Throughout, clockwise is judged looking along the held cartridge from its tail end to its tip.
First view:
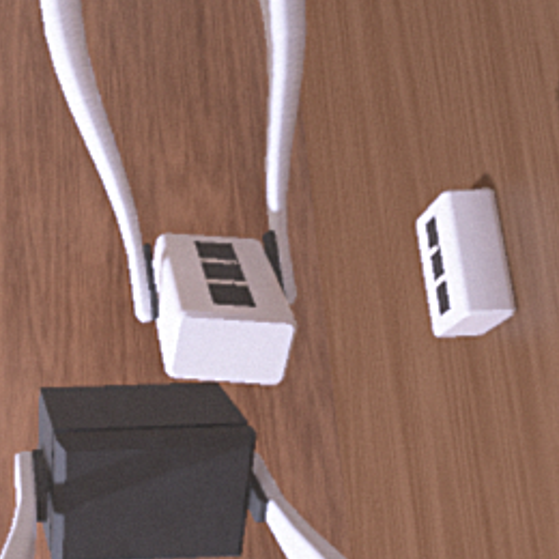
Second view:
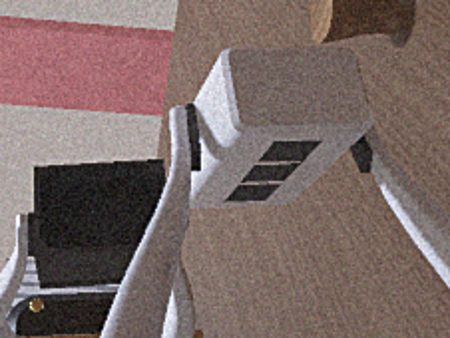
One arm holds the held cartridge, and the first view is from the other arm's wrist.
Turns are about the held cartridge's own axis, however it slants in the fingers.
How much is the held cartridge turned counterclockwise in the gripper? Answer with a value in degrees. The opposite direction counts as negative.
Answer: +6
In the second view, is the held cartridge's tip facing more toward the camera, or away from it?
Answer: Away
